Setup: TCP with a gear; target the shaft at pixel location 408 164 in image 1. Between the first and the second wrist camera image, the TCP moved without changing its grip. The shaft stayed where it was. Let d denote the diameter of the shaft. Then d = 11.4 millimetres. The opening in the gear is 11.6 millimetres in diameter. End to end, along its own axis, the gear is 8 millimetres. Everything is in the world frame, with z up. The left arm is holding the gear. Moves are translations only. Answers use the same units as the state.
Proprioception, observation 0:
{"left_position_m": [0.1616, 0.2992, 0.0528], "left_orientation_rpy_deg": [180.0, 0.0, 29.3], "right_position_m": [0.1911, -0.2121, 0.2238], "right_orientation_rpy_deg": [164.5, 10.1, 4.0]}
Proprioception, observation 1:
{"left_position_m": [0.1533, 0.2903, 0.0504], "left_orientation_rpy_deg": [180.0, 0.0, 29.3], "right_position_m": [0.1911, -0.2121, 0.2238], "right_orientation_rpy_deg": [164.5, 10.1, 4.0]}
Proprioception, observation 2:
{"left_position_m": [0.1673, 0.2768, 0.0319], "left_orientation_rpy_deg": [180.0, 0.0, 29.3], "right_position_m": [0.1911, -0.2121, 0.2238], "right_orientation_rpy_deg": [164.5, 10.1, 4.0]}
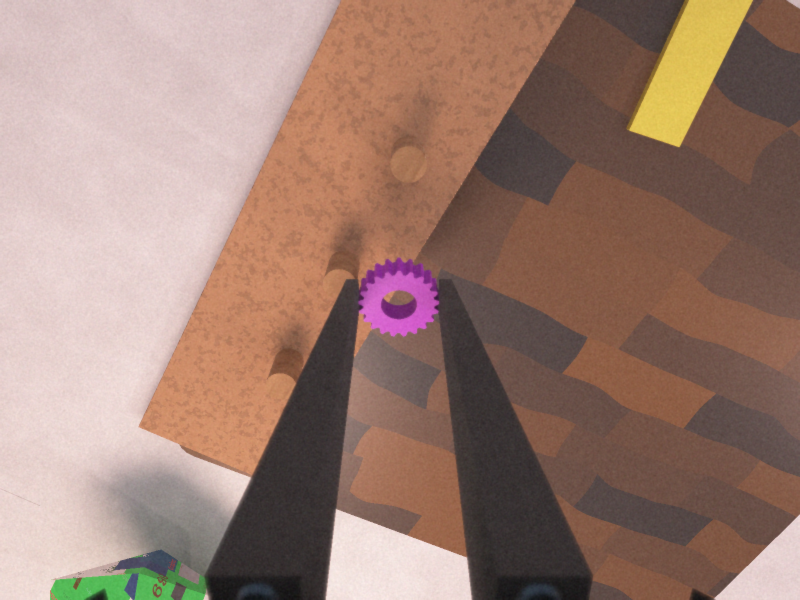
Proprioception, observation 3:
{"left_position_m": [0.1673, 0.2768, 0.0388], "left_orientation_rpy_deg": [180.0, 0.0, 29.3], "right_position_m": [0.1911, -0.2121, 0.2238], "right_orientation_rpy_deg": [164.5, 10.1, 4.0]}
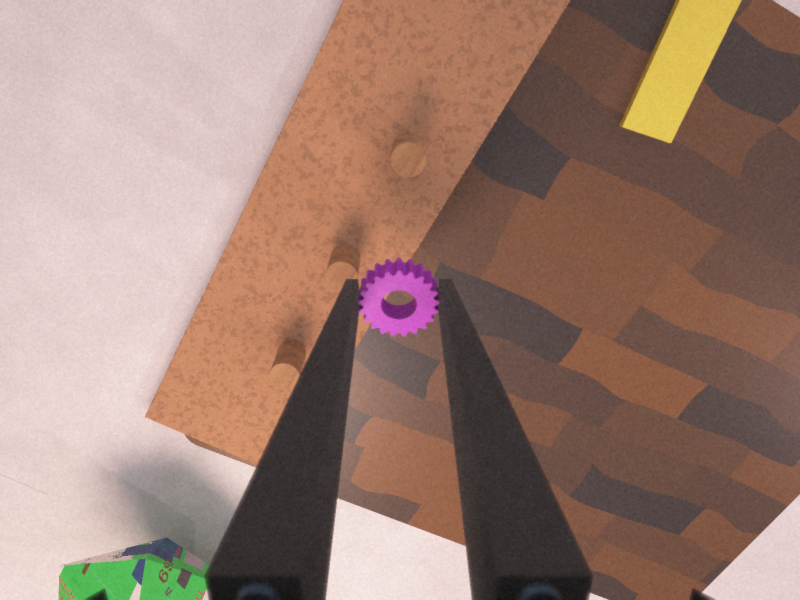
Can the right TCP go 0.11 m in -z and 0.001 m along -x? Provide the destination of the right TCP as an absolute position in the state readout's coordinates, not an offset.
[0.1901, -0.2121, 0.1138]
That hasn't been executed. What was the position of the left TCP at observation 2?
[0.1673, 0.2768, 0.0319]
